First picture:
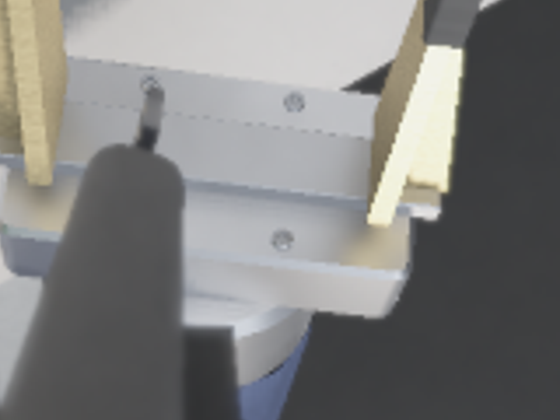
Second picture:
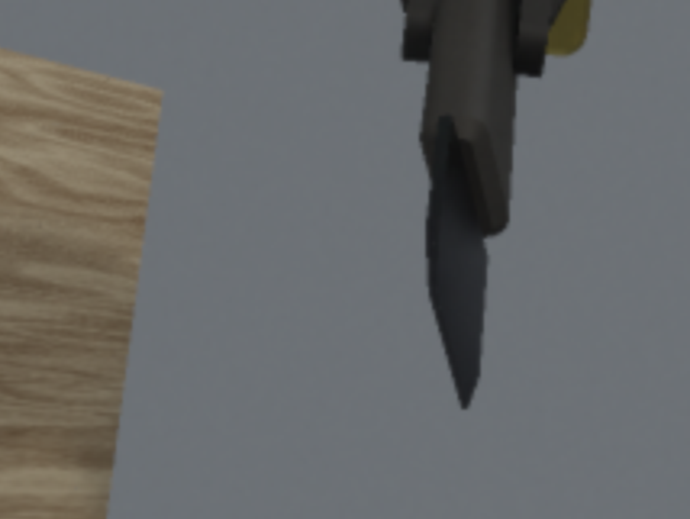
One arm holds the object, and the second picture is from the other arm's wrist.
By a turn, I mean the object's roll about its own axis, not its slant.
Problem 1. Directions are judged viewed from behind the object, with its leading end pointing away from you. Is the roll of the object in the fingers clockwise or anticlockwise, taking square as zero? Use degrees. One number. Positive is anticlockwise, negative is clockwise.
-18
